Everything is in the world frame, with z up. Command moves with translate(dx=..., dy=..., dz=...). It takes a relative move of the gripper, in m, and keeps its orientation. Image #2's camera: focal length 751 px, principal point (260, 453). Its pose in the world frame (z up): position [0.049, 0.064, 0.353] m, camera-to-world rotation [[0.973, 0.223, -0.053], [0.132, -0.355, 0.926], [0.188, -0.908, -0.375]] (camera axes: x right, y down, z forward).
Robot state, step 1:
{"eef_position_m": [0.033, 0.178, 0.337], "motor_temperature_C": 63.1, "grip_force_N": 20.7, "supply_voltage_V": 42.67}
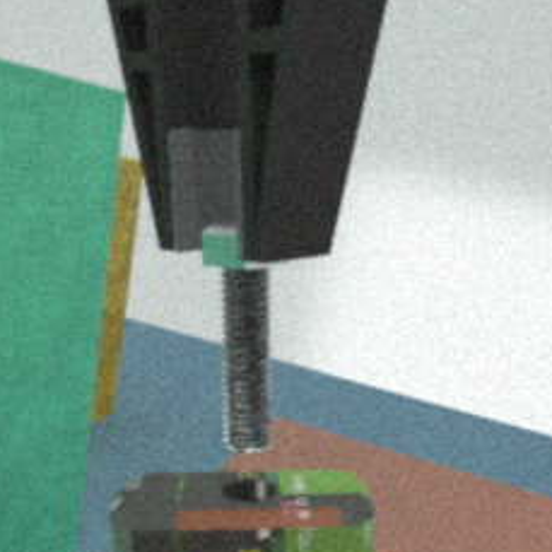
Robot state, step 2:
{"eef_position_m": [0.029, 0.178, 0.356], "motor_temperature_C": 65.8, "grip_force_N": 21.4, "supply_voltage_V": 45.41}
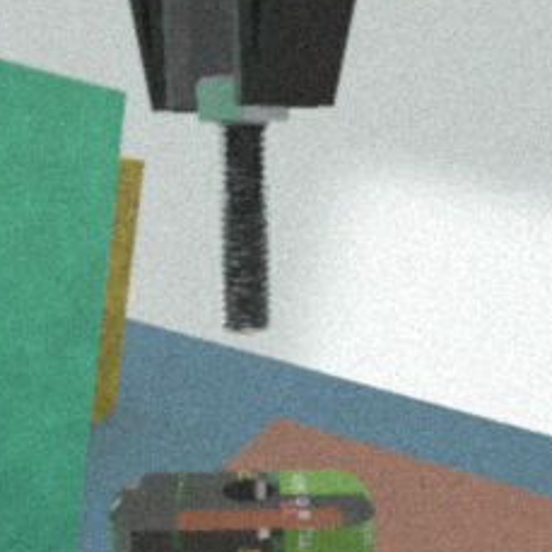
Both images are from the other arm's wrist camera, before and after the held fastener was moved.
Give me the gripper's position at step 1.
[0.033, 0.178, 0.337]
